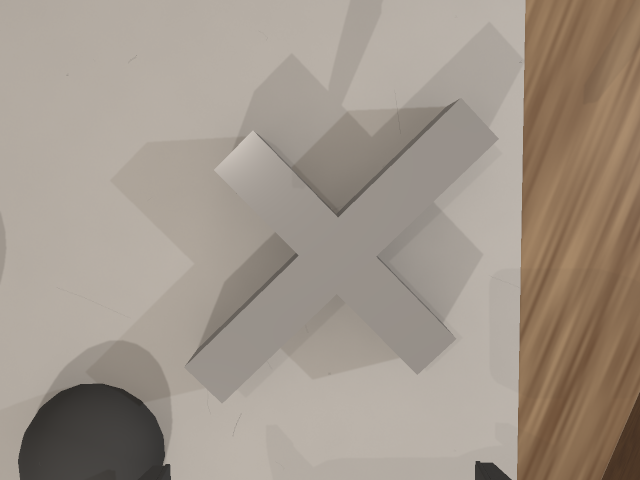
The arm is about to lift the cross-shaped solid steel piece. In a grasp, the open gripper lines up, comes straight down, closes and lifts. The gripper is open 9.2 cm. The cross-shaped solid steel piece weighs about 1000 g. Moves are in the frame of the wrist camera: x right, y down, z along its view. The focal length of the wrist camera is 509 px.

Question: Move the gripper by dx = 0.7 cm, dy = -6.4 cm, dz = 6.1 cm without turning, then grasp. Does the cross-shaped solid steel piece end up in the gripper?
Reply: Yes.

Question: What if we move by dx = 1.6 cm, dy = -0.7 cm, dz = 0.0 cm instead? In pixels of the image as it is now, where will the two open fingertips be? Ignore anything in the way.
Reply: (224, 450) and (528, 448)
